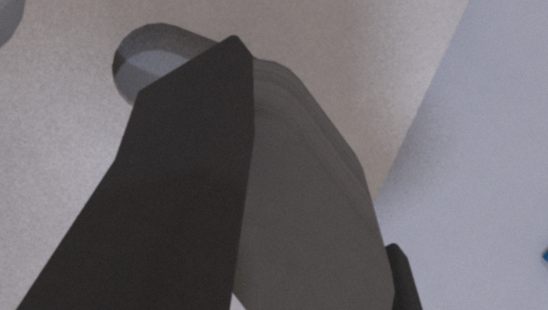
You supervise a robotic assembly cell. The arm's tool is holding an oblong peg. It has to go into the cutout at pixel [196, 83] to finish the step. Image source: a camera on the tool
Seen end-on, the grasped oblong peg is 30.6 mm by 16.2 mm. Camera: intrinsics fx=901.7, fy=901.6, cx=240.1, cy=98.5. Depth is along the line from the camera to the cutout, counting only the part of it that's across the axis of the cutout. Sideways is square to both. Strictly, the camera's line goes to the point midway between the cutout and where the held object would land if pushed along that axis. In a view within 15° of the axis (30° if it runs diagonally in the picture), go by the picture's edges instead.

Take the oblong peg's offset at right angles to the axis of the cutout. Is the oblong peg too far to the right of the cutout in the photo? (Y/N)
Y
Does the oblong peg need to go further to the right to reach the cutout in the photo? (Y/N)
N
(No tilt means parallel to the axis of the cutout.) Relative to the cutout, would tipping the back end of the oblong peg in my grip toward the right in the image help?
Yes
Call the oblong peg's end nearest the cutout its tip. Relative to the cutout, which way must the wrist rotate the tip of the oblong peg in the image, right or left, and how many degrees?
Left, 8 degrees
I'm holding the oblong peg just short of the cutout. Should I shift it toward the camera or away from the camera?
I should shift it toward the camera.
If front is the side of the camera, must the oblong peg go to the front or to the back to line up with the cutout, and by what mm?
To the front, 8 mm.
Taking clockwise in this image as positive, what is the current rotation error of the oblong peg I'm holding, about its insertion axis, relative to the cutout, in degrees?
+31°
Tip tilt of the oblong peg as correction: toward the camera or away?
As correction, the tip should be tilted 9° toward the camera.
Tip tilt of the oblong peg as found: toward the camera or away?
As found, the tip is tilted 9° away from the camera.
